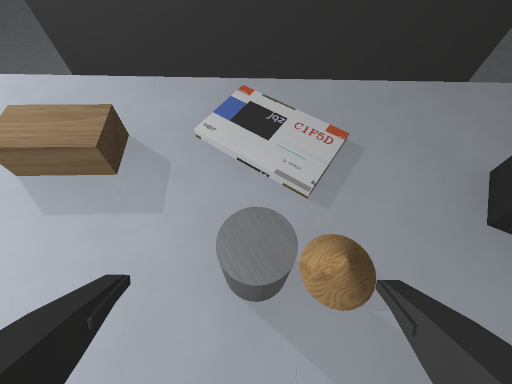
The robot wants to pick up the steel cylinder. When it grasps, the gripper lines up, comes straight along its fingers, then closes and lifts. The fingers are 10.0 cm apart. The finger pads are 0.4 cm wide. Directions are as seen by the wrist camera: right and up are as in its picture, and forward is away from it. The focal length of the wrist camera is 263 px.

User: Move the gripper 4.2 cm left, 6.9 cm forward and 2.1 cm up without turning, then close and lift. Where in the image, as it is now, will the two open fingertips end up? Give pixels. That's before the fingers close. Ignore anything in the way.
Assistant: (116, 213) and (265, 216)

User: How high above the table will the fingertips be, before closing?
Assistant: 4.6 cm

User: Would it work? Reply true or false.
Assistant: false
